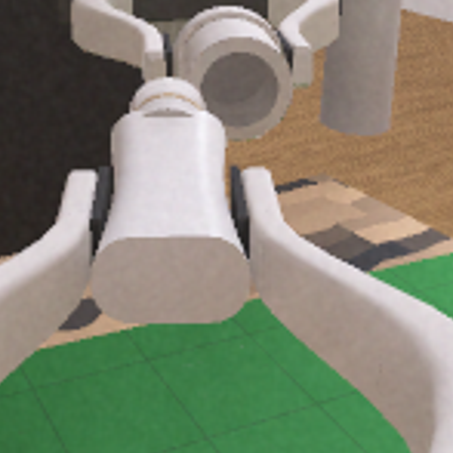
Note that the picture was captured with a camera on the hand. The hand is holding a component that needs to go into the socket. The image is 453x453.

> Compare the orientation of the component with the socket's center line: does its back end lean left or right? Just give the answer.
Left

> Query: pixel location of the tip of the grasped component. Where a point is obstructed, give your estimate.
(167, 112)

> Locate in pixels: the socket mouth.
(239, 89)

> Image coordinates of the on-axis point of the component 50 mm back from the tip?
(169, 230)

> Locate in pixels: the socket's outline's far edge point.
(249, 125)

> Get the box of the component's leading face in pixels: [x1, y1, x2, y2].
[131, 78, 204, 146]

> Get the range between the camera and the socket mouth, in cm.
19.2 cm

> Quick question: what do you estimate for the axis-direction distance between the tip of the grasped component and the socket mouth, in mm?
5.9 mm

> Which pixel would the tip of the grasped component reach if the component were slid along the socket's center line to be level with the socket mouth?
(166, 103)

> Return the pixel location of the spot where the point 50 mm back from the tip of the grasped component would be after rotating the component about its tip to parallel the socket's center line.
(186, 223)
